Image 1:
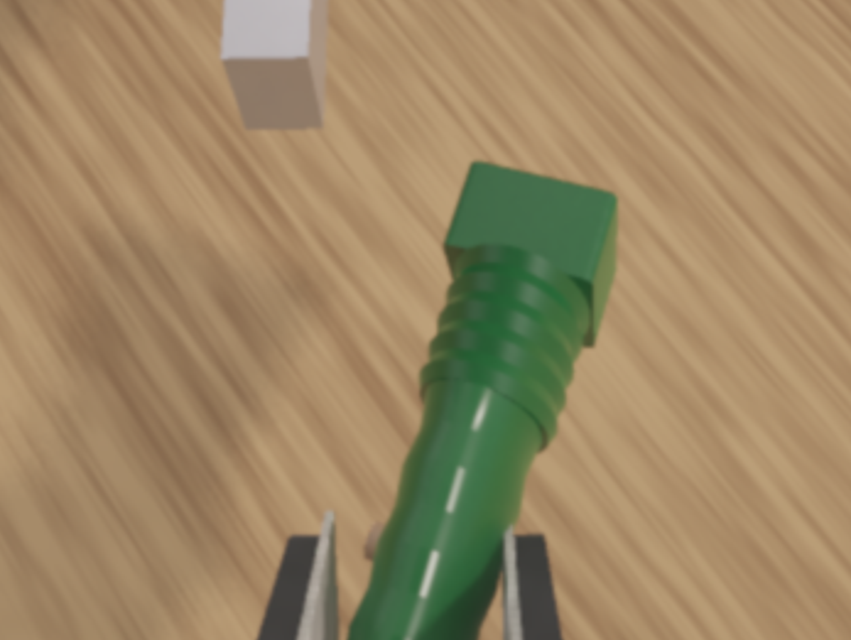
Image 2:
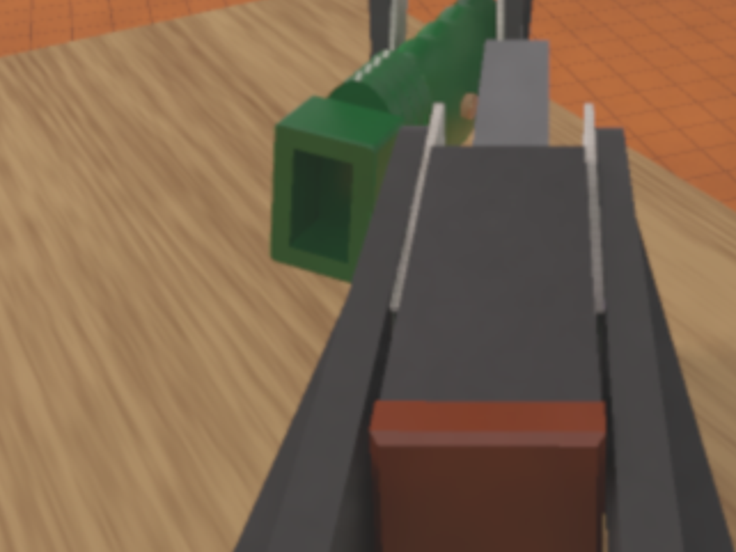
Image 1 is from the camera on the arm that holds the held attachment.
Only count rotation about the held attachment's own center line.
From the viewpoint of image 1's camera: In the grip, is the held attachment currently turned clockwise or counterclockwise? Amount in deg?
6° counterclockwise
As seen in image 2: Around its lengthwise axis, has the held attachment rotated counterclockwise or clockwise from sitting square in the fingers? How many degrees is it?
6° clockwise
